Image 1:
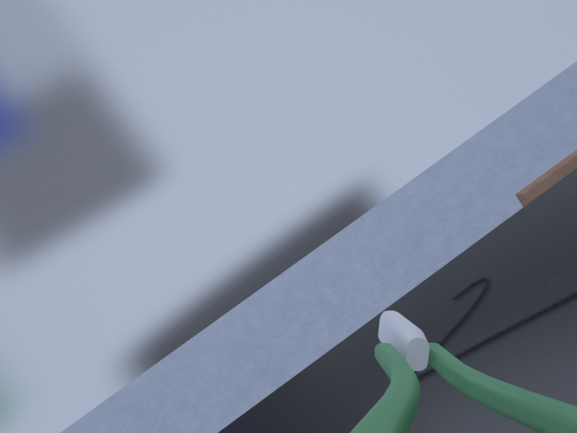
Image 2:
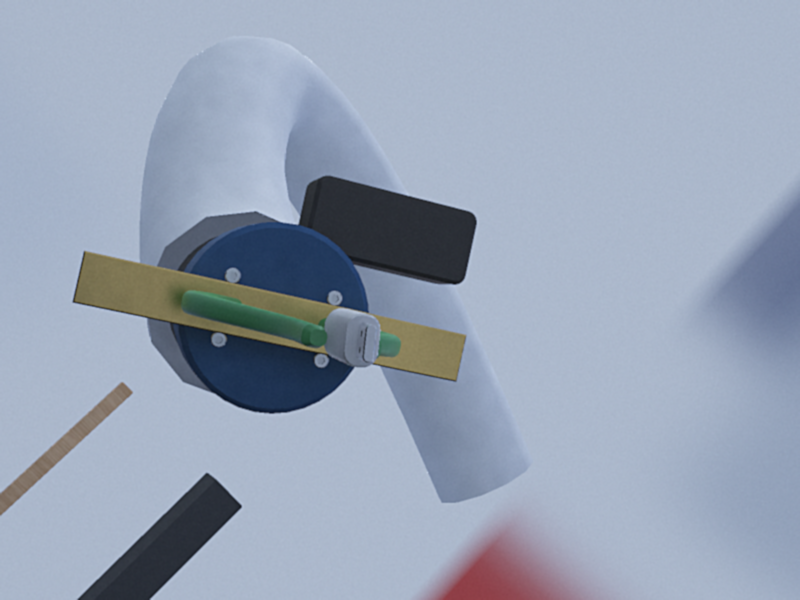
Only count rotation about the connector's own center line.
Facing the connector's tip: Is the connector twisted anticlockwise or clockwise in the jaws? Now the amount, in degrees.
6° anticlockwise
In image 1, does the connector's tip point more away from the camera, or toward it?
Away
